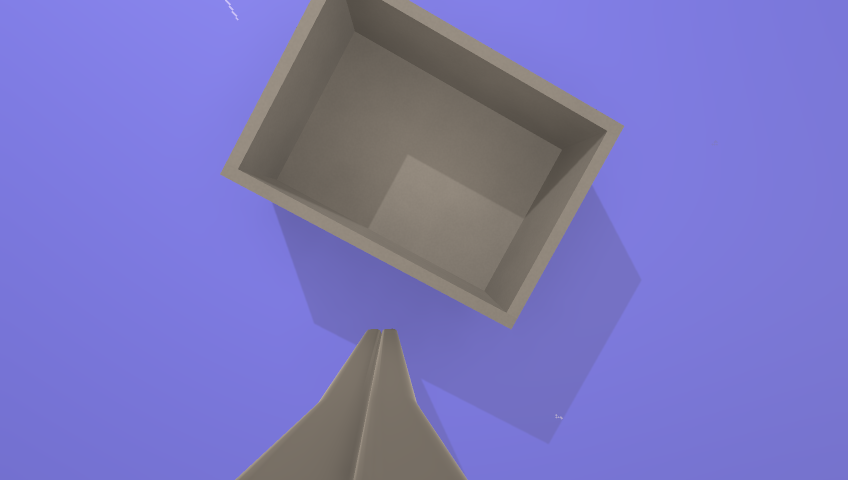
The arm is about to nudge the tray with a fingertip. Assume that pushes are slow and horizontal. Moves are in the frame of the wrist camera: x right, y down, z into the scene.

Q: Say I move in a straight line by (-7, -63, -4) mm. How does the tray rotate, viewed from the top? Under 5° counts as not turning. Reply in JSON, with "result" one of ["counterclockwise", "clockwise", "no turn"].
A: {"result": "clockwise"}

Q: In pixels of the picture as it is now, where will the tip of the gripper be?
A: (361, 181)

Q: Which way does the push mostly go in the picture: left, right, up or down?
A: up

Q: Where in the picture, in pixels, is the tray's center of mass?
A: (422, 160)

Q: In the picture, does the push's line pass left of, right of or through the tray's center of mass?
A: Left of it

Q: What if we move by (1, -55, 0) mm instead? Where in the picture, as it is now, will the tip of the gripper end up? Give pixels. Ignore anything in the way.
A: (383, 202)
